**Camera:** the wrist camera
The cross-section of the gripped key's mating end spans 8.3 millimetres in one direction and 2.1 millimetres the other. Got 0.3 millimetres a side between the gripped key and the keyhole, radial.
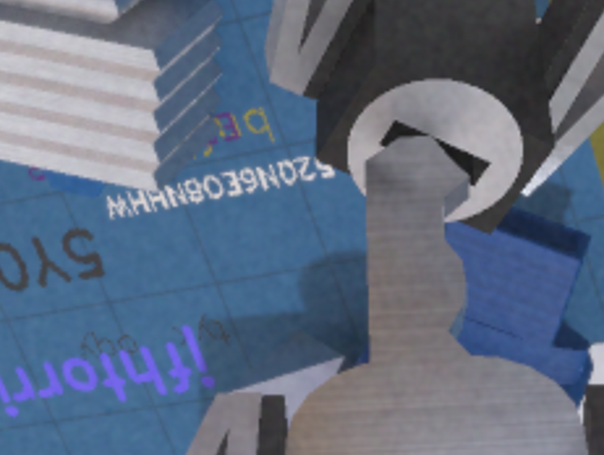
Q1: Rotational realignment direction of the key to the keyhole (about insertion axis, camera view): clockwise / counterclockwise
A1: clockwise

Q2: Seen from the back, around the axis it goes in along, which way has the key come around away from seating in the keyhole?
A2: Counterclockwise

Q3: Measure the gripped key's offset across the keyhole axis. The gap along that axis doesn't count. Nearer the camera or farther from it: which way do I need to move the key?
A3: Farther from it.

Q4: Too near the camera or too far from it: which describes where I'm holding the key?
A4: Too near the camera.

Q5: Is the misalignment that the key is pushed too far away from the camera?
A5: No

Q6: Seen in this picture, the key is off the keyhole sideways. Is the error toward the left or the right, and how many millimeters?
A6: Toward the left, 1.5 mm
